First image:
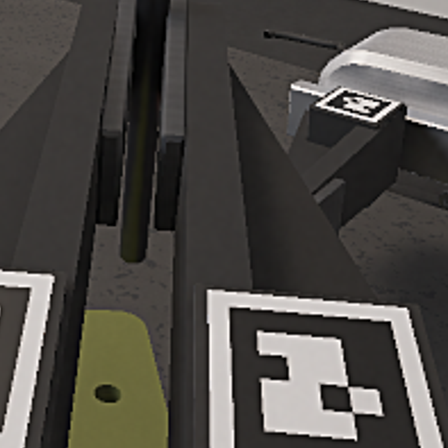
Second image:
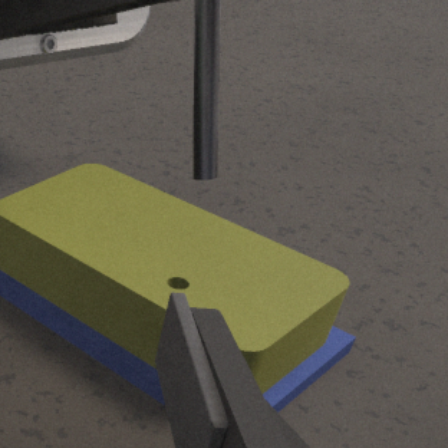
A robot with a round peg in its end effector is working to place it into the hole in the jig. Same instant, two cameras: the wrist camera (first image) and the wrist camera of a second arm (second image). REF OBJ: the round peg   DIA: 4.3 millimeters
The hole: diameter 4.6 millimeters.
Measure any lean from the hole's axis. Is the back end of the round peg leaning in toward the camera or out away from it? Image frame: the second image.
away
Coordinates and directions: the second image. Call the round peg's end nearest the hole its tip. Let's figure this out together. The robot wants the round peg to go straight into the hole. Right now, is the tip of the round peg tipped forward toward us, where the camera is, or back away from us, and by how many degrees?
Forward toward us, 14 degrees.
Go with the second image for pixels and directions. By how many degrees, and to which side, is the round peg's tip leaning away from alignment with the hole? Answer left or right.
11 degrees, right
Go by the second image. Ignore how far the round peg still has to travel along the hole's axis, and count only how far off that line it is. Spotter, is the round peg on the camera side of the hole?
Yes
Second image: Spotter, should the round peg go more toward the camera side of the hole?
No
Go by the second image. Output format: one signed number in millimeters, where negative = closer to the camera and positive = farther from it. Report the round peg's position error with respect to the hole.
-1.8
